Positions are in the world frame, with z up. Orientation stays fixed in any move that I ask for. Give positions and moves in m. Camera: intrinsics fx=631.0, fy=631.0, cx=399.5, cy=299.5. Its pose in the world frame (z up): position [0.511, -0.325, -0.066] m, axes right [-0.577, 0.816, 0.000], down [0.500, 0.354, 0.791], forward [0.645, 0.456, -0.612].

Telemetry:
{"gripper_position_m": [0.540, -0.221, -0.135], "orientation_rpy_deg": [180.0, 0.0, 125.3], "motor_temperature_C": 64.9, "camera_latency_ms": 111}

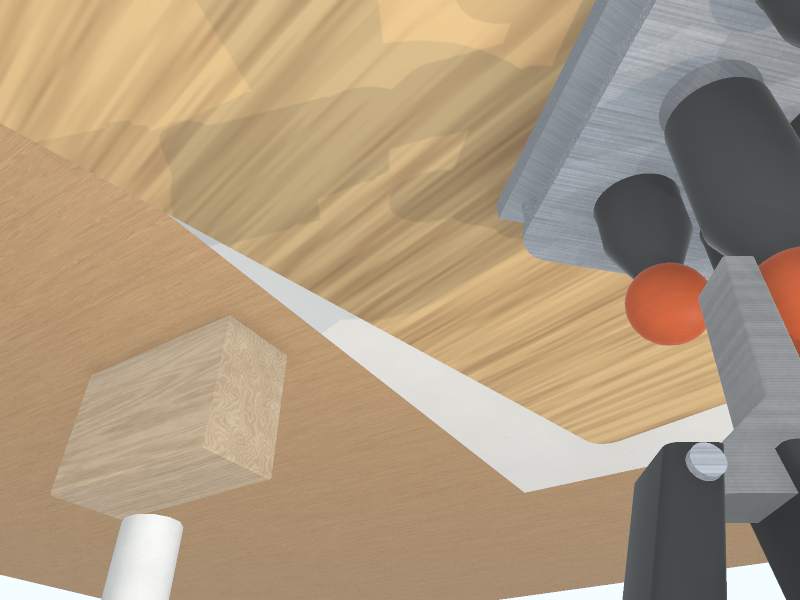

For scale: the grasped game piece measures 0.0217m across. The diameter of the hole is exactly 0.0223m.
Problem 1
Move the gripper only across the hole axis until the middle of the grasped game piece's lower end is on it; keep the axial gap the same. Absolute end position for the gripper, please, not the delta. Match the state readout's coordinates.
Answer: [0.541, -0.217, -0.135]

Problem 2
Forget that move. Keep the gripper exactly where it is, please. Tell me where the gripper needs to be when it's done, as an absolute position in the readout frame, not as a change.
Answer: [0.540, -0.221, -0.135]

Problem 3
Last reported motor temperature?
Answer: 64.9 C
